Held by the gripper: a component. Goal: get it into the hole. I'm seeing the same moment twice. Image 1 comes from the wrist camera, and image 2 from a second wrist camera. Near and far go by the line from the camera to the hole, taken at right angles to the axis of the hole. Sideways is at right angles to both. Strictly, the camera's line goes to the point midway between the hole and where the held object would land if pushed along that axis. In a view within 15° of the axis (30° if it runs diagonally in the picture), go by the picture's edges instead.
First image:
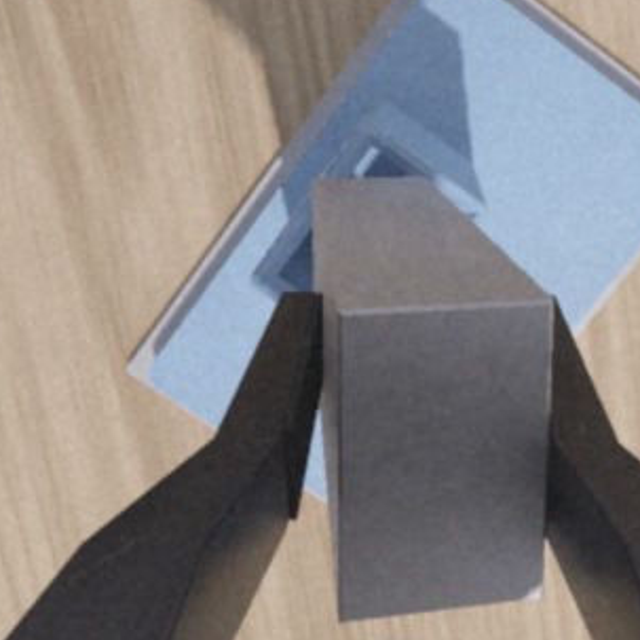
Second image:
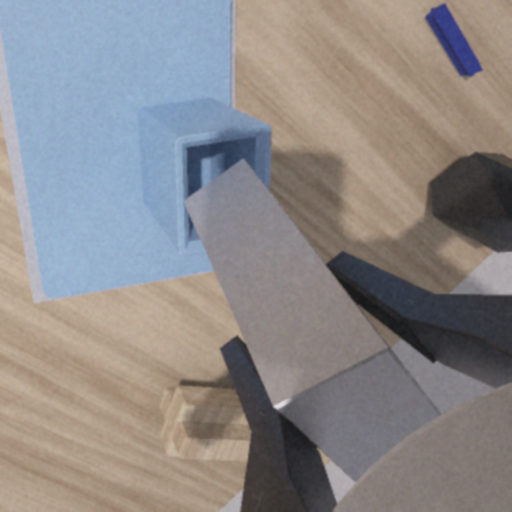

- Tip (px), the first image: [369, 260]
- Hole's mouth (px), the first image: [368, 247]
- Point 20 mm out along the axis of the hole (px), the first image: [359, 285]
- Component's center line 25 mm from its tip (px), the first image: [389, 312]
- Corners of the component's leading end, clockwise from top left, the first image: [312, 178], [425, 176], [423, 338], [313, 344]
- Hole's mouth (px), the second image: [224, 193]
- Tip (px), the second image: [241, 213]
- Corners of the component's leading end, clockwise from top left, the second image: [183, 200], [243, 157], [296, 226], [239, 262]
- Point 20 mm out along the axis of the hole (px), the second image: [257, 221]
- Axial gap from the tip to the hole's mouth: 11.2 mm
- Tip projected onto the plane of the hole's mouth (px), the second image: [223, 198]
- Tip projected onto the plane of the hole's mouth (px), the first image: [373, 241]

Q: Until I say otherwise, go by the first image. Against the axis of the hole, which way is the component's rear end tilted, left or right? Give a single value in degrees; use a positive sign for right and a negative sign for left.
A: 9

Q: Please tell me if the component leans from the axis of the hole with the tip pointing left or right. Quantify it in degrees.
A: 9° left

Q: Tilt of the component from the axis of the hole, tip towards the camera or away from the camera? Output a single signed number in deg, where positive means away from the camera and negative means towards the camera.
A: 4

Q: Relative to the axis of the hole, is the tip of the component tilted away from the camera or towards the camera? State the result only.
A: Away

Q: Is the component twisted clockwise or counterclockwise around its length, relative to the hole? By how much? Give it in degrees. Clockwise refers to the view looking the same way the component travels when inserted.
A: 36° counterclockwise

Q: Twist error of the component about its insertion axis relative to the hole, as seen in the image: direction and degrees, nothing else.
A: counterclockwise 36°

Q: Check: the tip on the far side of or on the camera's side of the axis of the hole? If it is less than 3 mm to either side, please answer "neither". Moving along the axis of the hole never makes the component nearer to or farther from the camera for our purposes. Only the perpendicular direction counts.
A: neither

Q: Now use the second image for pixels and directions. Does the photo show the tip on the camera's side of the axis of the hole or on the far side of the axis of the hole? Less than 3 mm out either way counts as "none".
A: none

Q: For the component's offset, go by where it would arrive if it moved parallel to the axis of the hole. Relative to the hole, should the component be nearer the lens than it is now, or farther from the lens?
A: Nearer
